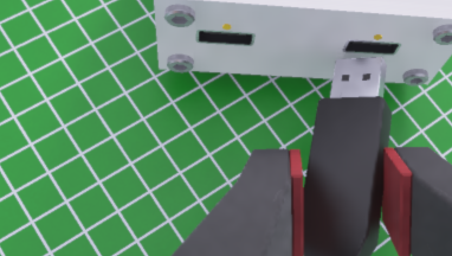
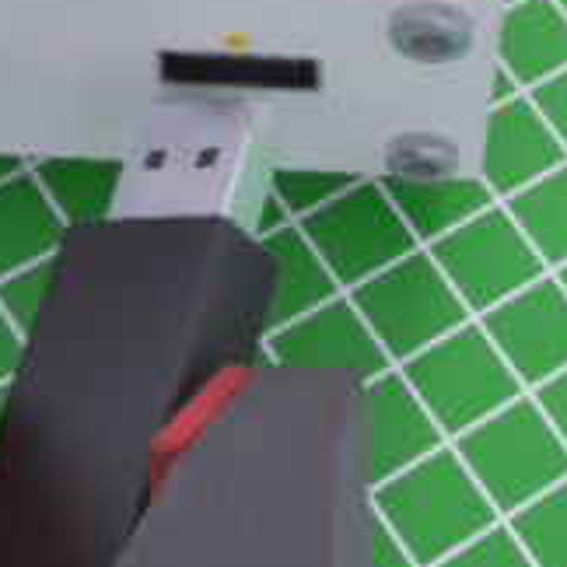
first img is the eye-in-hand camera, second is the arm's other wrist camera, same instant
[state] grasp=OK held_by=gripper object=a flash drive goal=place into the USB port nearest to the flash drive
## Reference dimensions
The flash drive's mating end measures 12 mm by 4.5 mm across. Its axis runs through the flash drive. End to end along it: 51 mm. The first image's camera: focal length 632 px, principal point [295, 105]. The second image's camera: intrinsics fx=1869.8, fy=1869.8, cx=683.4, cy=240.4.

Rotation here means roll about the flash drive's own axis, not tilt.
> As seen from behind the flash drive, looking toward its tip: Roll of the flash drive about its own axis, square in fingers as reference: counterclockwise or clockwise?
Counterclockwise
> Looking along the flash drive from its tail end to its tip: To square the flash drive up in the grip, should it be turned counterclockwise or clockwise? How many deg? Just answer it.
Clockwise, 22°
